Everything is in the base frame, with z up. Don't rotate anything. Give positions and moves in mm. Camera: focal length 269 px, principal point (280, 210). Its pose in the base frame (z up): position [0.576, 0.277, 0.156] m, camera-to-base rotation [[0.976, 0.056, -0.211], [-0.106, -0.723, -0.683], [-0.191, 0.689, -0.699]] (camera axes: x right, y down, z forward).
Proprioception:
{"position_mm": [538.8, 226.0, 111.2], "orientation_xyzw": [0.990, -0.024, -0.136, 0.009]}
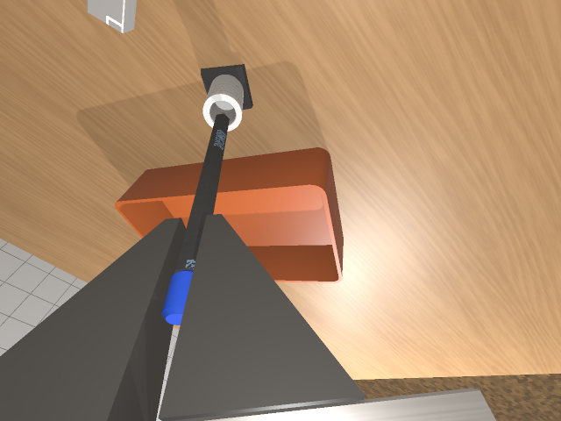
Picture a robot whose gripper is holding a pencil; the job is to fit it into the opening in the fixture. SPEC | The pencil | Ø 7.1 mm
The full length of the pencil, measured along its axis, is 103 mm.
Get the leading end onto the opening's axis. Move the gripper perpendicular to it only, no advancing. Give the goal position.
[538.2, 225.6, 111.4]
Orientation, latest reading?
[0.990, -0.024, -0.136, 0.009]
